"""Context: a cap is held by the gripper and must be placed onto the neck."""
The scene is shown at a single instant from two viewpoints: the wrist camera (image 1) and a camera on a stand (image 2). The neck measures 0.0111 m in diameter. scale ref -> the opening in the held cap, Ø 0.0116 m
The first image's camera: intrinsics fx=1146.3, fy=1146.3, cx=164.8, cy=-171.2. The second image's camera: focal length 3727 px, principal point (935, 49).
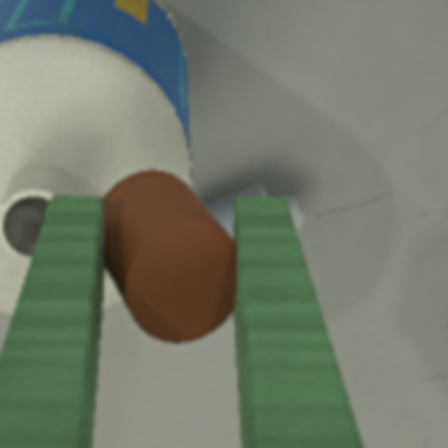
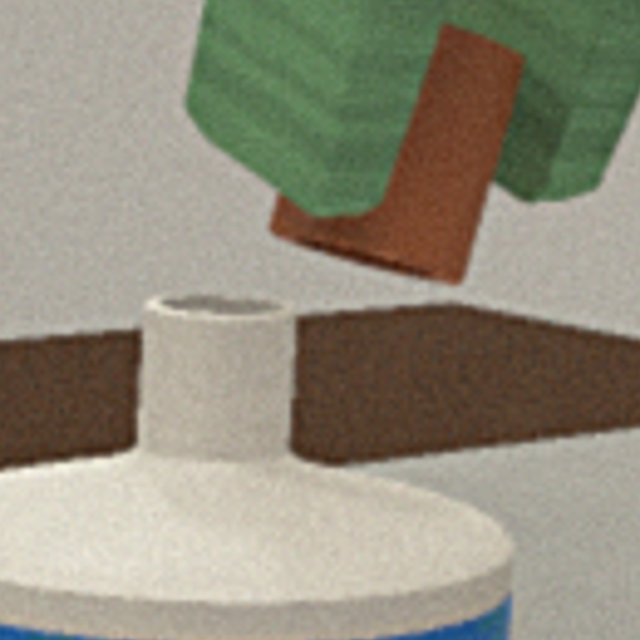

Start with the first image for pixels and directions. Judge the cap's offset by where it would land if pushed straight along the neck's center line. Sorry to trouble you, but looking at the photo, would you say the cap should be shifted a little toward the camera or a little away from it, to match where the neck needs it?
away
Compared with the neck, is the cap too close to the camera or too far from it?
Too close
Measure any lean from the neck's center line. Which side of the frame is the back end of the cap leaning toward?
Right
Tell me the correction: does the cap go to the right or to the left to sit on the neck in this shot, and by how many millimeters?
To the left, 15.6 millimeters
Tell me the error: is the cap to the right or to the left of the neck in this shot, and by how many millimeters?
To the right, 15.6 millimeters
